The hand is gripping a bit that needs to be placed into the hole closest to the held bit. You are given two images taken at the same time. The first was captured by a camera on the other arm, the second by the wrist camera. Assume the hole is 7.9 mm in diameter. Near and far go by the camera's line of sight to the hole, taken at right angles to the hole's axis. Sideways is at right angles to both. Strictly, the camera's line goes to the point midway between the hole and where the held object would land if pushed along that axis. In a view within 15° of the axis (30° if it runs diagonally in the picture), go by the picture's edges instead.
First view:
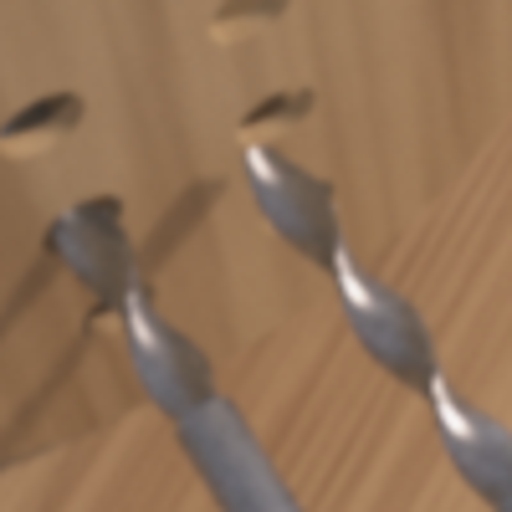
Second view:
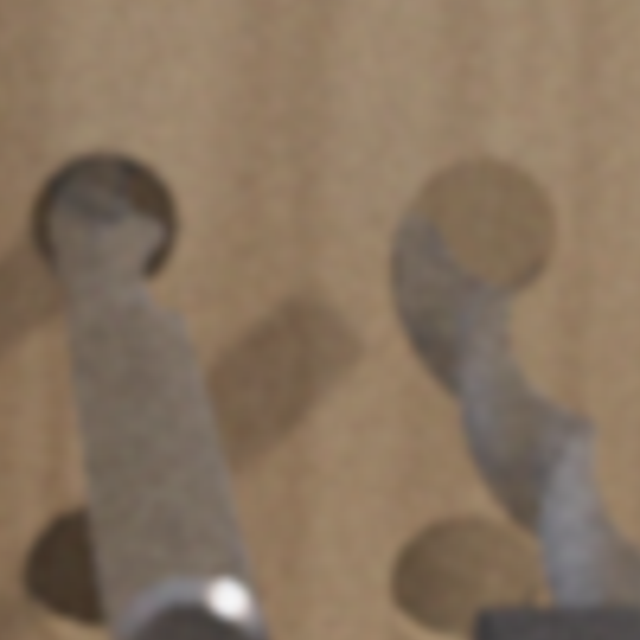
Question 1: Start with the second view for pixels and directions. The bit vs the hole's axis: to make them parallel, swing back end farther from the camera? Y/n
No
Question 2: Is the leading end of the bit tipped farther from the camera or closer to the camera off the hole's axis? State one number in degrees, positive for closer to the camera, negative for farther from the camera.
+6
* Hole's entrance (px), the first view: [276, 116]
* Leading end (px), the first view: [259, 156]
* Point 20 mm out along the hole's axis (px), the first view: [392, 287]
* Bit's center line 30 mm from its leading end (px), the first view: [458, 417]
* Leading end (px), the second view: [426, 259]
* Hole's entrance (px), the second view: [481, 231]
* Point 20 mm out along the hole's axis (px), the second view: [559, 363]
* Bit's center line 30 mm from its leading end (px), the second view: [588, 537]
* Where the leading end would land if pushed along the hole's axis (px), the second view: [419, 246]
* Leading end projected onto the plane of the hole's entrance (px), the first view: [247, 137]
